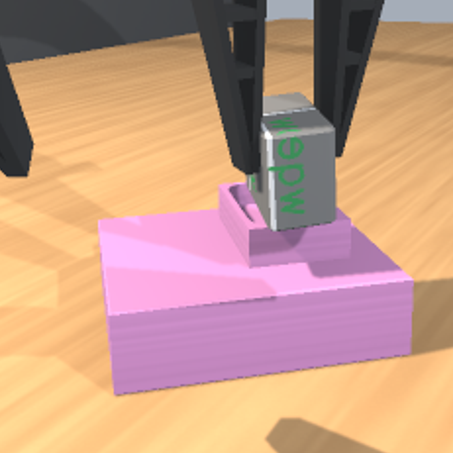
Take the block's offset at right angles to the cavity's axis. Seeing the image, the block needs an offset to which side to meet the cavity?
The left
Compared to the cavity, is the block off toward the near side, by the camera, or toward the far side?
Toward the near side, 15.6 mm.
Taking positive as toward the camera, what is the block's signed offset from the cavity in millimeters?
+15.6 mm
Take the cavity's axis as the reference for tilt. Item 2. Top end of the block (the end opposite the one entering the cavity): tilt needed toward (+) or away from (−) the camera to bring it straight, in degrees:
-7.9°
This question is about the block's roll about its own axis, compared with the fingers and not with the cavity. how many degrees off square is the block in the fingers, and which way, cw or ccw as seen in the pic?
16.4° cw
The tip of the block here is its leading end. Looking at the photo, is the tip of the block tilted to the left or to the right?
To the right.
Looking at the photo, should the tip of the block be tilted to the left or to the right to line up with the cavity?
To the left.
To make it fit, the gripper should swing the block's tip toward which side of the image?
Left
